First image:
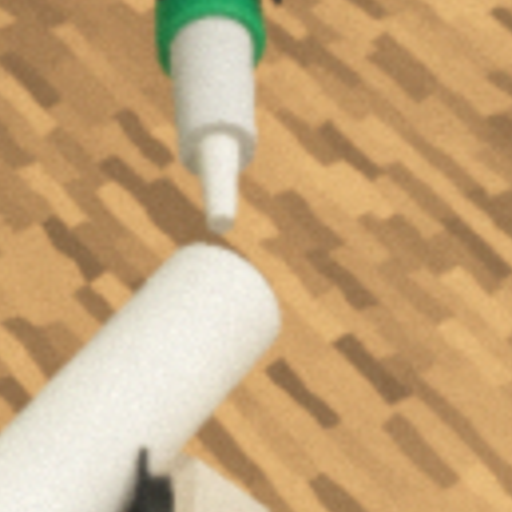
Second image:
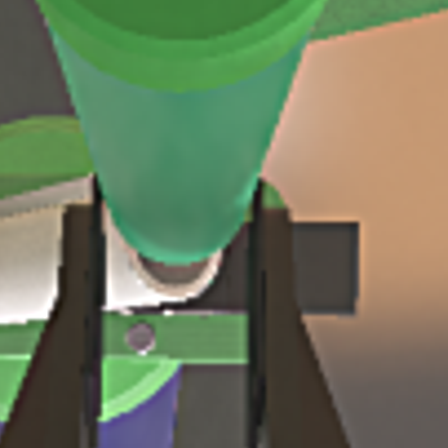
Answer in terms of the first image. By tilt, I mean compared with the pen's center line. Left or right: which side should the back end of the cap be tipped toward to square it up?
Right
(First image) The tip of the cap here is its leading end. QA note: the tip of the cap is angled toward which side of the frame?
Right
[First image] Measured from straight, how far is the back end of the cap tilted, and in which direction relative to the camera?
9°, toward the camera
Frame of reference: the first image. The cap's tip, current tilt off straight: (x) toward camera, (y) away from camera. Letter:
y
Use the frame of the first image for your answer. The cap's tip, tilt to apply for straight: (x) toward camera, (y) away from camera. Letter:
x
